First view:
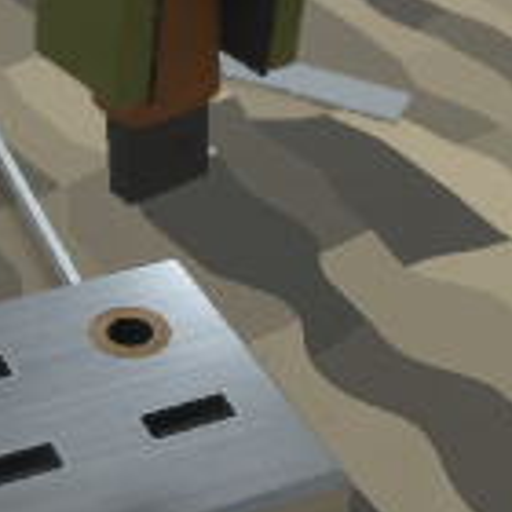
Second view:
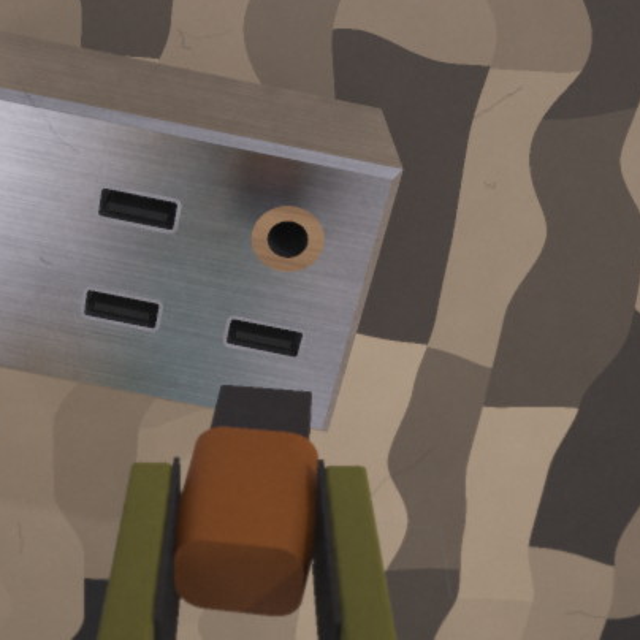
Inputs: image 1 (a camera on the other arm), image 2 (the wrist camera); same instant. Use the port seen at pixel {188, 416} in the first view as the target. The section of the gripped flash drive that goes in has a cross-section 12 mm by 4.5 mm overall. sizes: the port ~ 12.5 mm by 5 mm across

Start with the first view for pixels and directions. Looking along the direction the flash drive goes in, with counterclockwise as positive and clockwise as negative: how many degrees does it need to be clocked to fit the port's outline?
-11°
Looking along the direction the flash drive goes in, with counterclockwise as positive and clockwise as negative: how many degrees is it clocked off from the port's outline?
11°
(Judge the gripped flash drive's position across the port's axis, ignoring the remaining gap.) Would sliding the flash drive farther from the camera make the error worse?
Yes
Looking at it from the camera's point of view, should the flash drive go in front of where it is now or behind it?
front
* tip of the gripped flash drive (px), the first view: [160, 183]
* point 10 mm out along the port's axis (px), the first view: [193, 358]
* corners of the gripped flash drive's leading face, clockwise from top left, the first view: [109, 192], [188, 159], [210, 174], [130, 208]
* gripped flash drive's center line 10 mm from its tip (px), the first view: [157, 112]
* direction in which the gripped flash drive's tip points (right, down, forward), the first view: [0.06, 0.69, 0.72]
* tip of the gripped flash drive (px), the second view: [265, 401]
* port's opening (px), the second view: [264, 337]
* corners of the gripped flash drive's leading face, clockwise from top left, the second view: [220, 383], [312, 390], [311, 419], [220, 412]
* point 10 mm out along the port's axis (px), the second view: [262, 372]
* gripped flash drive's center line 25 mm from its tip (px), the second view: [243, 546]
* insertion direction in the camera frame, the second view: [0.06, -0.35, 0.93]
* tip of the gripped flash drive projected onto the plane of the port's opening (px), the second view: [271, 286]
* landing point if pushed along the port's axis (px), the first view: [151, 372]
